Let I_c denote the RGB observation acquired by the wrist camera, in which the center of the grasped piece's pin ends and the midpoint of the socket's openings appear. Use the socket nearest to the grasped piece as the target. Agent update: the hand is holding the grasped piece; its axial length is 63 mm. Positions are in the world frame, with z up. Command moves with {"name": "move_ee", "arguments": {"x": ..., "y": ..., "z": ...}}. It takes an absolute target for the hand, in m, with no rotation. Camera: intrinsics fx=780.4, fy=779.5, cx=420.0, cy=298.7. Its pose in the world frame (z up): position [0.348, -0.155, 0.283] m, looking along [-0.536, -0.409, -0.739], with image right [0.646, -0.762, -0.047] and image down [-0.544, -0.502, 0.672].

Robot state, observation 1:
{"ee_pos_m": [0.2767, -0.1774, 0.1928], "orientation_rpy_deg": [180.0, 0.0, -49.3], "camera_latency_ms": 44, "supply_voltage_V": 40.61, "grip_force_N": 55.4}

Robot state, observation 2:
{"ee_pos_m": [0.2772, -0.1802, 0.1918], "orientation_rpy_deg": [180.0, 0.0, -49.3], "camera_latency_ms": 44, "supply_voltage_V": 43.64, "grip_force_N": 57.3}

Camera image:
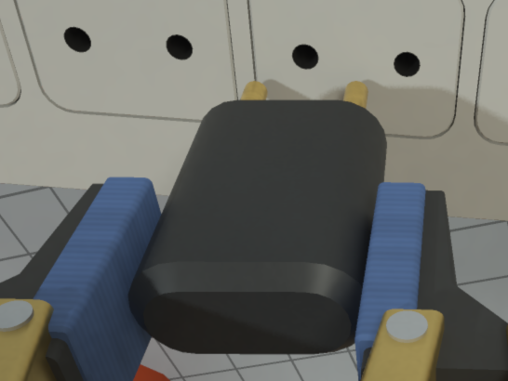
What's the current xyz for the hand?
[0.2772, -0.1802, 0.1918]

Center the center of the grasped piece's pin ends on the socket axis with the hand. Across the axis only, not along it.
{"name": "move_ee", "arguments": {"x": 0.2870, "y": -0.1842, "z": 0.1918}}
